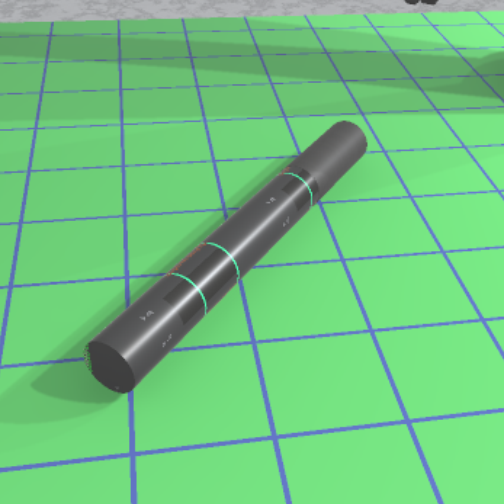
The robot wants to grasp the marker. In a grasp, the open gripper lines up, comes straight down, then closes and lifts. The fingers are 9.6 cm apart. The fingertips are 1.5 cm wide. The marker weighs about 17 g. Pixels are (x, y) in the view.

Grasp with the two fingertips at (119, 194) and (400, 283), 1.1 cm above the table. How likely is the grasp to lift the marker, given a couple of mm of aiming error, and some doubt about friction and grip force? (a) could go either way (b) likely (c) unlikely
a
